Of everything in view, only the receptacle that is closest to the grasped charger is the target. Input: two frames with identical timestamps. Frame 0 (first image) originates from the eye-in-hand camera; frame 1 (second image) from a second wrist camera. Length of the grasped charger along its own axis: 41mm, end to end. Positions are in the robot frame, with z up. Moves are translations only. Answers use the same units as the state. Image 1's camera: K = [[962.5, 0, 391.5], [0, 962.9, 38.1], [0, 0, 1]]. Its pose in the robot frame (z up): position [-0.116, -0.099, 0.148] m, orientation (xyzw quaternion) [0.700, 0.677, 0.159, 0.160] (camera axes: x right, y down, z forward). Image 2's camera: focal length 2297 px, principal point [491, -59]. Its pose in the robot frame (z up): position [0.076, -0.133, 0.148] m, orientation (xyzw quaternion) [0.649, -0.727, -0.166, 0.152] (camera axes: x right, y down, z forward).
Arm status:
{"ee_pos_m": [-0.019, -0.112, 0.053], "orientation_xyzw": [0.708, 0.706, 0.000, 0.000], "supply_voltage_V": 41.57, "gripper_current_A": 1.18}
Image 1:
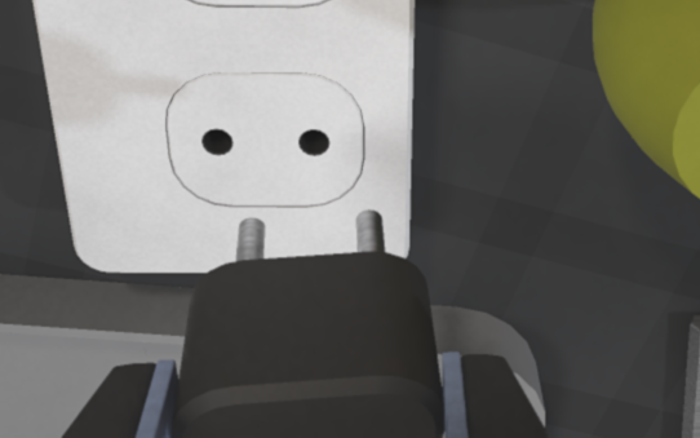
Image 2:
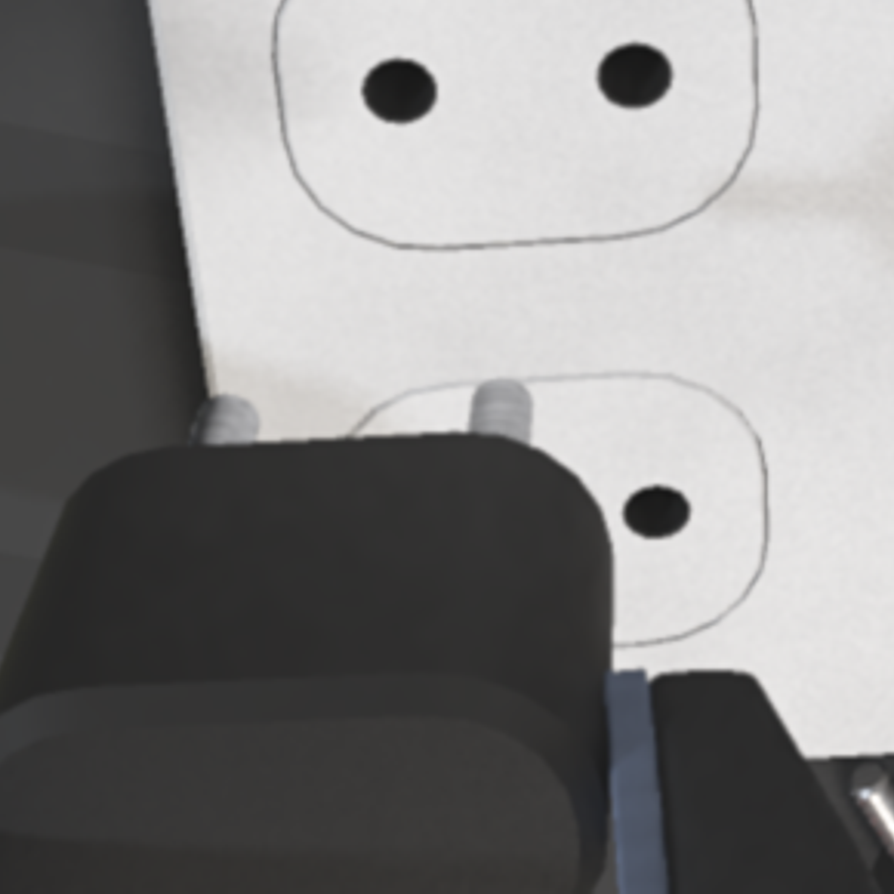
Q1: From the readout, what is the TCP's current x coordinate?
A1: -0.019
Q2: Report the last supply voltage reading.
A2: 41.57 V
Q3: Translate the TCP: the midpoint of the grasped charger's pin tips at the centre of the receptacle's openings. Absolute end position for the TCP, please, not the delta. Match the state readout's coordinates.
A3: [-0.014, -0.124, 0.020]
